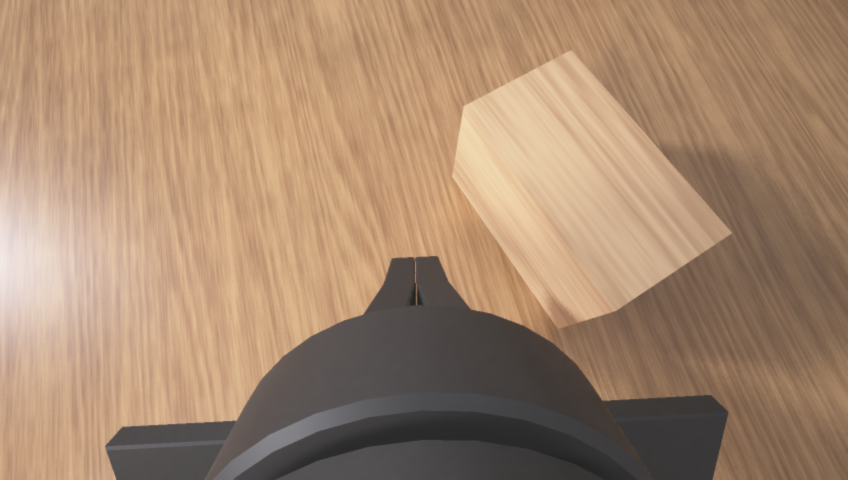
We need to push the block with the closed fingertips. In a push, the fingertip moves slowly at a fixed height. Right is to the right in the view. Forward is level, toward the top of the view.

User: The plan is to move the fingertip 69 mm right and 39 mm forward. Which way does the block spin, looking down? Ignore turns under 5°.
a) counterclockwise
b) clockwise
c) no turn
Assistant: c
